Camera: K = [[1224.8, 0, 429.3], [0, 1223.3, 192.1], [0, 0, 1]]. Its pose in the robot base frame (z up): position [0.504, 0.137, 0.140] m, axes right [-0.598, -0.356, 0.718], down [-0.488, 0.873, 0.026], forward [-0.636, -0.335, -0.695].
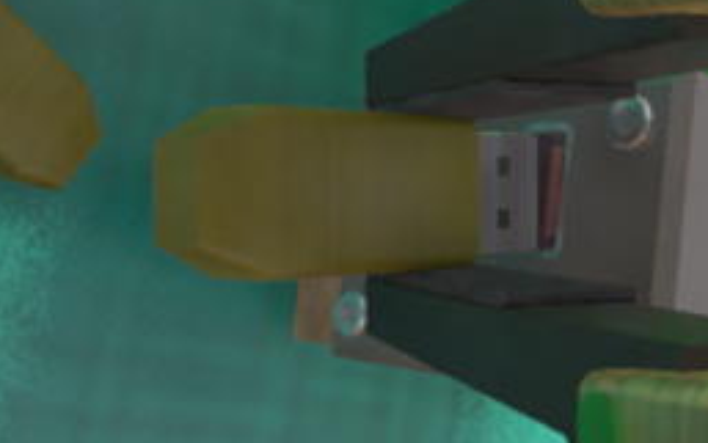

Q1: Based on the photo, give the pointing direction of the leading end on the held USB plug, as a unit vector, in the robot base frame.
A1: [-0.87, -0.49, -0.02]
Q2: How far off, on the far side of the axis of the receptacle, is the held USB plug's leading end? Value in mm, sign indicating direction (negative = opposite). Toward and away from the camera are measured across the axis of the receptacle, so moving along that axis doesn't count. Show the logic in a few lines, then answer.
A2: Leading end at (521, 192), receptacle at (542, 189)
Gap along the axis ≈ 1.5 mm
Pushed straight in, it lands at (530, 194)
Its miss has a component of 10.1 px to the far side
Scale that way ≈ 7.37 px/mm
Offset = 10.1 / 7.37 = 1.4 mm
Answer: 1.4
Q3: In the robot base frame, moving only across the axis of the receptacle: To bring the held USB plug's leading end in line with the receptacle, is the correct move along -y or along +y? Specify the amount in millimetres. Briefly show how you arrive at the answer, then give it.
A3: Move toward the bottom of the picture ≈ -0.7 mm, along [-0.36, 0.92, -0.14]
Move to the far side ≈ -1.4 mm, along [0.05, -0.13, -0.99]
y: -0.7 × 0.92 + -1.4 × -0.13 = -0.5 mm
Answer: 0.5 mm -y
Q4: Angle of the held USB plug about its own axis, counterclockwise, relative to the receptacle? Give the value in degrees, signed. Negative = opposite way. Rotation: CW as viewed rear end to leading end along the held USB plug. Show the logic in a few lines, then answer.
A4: Across its leading end, its midline runs from (521, 135) to (521, 249)
Matched to the receptacle, that would run from (523, 135) to (520, 249)
So it's rolled about 2° counterclockwise
Answer: 2
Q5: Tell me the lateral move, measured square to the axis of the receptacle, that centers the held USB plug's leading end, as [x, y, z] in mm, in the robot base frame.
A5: [0.2, -0.5, 1.5]
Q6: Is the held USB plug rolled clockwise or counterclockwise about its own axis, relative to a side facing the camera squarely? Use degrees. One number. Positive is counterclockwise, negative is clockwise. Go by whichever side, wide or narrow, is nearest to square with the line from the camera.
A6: 0
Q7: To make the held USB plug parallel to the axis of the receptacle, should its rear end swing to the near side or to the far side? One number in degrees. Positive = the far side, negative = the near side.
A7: 2
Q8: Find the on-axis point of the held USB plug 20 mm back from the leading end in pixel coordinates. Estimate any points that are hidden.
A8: (386, 192)
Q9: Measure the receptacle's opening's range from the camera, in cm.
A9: 12.9 cm
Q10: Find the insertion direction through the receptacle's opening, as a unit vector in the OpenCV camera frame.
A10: [0.69, 0.13, 0.71]
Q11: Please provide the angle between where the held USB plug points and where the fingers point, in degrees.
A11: 63
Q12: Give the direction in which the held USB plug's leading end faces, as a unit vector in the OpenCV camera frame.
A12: [0.68, 0.00, 0.73]
